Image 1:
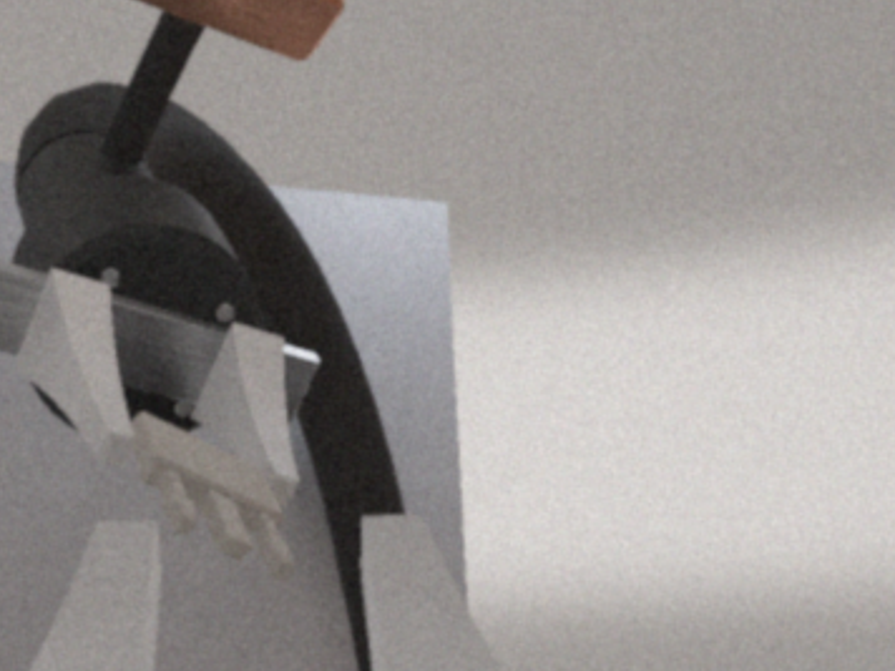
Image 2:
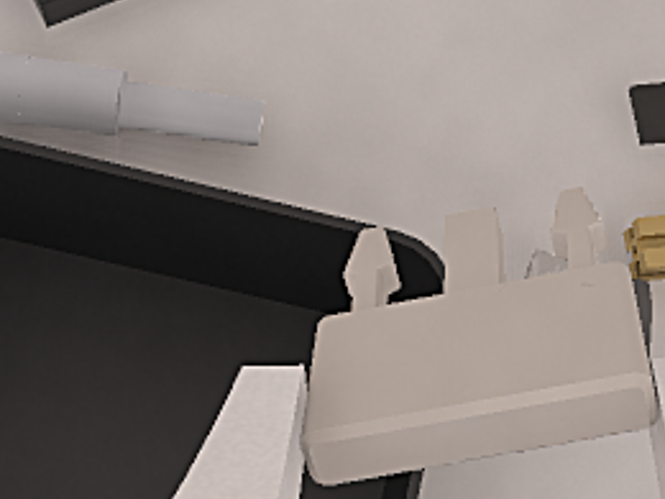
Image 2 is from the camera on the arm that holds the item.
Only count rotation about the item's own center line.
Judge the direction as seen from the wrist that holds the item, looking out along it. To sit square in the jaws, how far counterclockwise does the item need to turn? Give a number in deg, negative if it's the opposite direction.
-11
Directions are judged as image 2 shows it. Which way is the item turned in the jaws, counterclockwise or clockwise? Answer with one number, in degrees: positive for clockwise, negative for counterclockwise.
-11
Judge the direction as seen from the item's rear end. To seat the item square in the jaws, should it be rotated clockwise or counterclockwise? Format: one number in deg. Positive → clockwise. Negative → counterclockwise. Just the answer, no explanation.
11
